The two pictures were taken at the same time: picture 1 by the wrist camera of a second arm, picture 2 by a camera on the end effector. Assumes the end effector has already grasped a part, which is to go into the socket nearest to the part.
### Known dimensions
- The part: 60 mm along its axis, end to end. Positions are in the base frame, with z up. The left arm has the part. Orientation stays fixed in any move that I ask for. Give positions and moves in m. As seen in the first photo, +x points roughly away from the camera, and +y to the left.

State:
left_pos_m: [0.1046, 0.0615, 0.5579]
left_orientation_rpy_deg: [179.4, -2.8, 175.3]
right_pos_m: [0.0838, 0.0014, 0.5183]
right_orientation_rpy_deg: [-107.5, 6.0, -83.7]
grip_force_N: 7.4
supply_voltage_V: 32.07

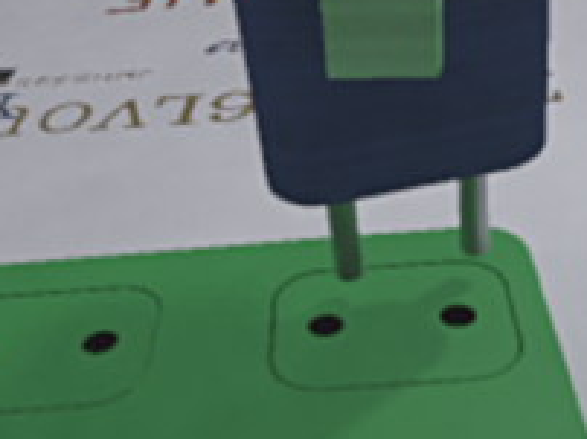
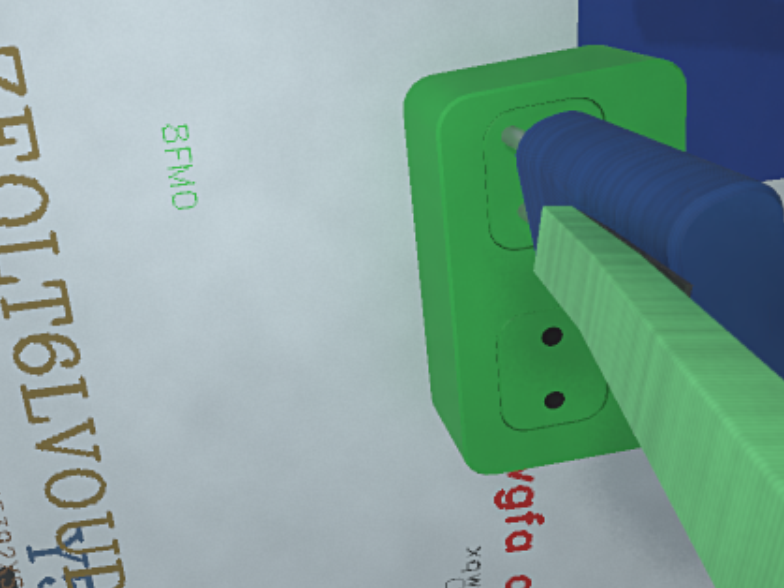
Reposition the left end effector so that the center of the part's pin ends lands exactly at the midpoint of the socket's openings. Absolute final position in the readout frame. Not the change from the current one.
[0.0959, 0.0646, 0.5539]
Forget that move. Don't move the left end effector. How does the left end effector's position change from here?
[0.0000, 0.0000, 0.0000]
